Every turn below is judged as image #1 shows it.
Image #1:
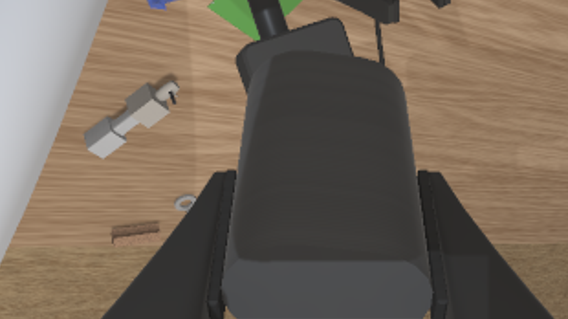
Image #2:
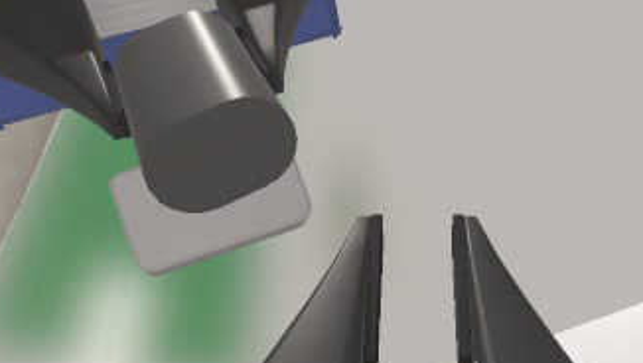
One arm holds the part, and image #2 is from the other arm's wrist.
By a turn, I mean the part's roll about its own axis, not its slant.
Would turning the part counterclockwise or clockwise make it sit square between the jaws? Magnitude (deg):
counterclockwise, 9°
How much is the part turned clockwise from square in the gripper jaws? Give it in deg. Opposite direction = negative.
9
